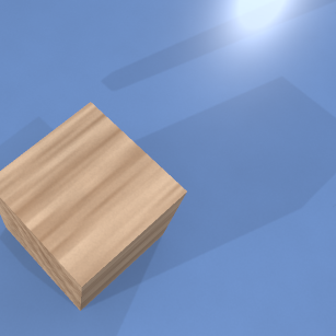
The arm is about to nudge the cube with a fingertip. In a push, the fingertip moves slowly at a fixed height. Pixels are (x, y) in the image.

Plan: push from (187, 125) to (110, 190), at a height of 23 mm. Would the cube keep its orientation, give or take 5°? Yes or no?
Yes
